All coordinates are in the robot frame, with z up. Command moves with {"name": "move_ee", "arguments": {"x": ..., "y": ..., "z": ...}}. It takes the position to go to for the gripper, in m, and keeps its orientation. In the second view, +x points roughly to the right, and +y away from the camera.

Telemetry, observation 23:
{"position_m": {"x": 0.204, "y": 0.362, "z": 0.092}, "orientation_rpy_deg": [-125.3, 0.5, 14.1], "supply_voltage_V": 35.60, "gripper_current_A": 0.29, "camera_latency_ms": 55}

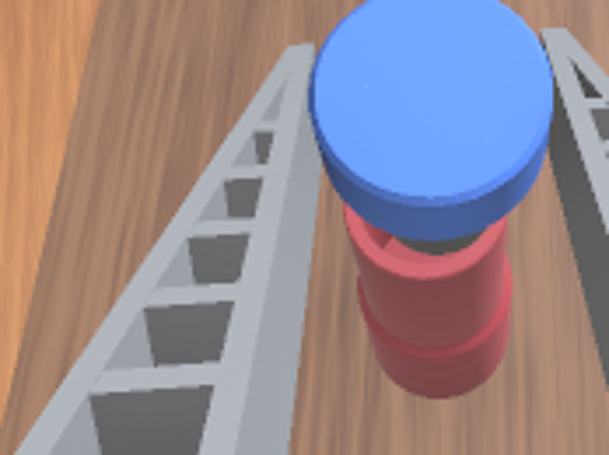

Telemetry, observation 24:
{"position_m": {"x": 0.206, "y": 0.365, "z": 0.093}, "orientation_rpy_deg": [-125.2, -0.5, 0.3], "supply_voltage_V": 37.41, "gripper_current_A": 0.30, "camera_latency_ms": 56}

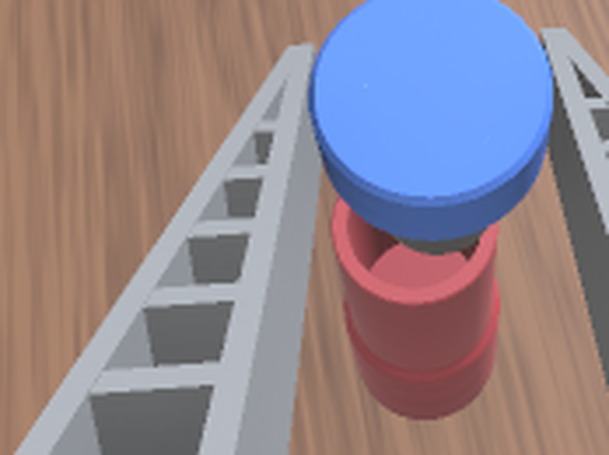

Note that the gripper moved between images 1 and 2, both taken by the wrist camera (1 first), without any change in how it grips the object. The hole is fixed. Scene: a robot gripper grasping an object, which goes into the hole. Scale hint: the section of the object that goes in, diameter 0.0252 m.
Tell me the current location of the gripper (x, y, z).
{"x": 0.206, "y": 0.365, "z": 0.093}

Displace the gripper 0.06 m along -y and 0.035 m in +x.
{"name": "move_ee", "arguments": {"x": 0.241, "y": 0.305, "z": 0.093}}

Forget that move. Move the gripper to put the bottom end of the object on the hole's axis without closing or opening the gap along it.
{"name": "move_ee", "arguments": {"x": 0.202, "y": 0.367, "z": 0.093}}
